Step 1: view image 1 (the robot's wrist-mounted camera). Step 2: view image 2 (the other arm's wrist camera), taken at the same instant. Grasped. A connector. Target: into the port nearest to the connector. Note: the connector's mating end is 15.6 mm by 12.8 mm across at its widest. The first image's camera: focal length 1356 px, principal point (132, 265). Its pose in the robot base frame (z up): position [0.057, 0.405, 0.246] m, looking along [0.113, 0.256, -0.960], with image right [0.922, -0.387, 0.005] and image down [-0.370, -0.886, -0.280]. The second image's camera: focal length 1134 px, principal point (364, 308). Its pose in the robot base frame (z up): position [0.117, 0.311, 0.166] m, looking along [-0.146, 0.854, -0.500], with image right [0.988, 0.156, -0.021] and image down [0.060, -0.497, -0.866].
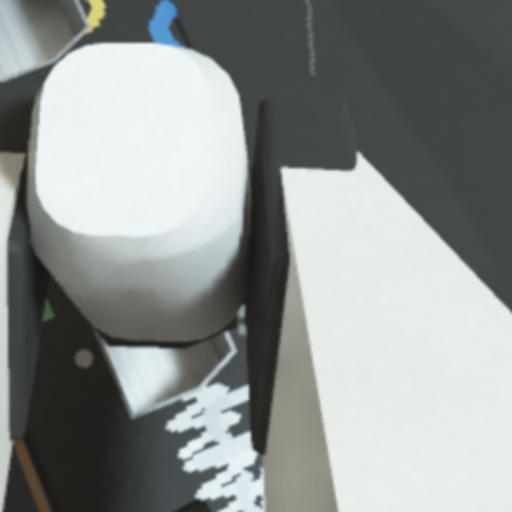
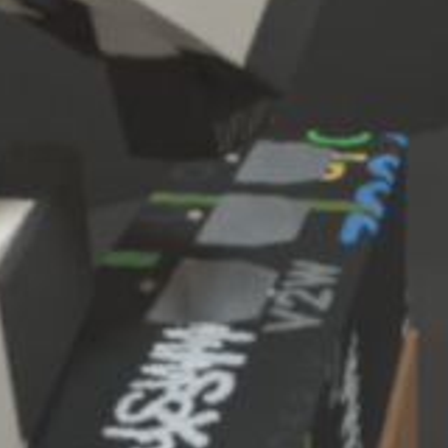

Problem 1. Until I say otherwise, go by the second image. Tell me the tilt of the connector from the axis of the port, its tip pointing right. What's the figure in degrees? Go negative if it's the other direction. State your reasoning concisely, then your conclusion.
Tip at (210, 138)
10 mm back along its center line: (192, 59)
If it were straight, that would be at (202, 58)
The difference has a component of 10.4 px left
At about 8.47 px/mm, that's 10.4 / 8.47 = 1.2 mm
Its top leans asin(1.2 / 10) = 7° that way, so its tip points right
Final answer: 7

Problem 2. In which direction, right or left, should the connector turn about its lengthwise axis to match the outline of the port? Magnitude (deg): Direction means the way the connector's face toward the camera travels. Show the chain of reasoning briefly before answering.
Across its tip, its midline runs from (166, 161) to (250, 116)
Matched to the port, that would run from (191, 161) to (226, 116)
So it's rolled about 26° left
Final answer: 26 degrees right

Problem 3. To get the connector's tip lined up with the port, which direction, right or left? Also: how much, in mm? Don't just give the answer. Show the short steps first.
Tip at (210, 138), port at (215, 291)
Gap along the axis ≈ 21.8 mm
Pushed straight in, it lands at (224, 292)
Its miss has a component of 8.6 px right
Scale that way ≈ 7.58 px/mm
Offset = 8.6 / 7.58 = 1.1 mm
Final answer: 1.1 mm left
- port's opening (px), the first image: (159, 328)
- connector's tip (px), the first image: (175, 272)
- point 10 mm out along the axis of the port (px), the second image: (209, 223)
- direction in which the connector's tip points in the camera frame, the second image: [0.15, 0.87, 0.46]
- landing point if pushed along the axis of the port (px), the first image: (169, 324)

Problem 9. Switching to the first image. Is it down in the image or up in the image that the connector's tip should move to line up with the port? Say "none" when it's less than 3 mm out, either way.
none
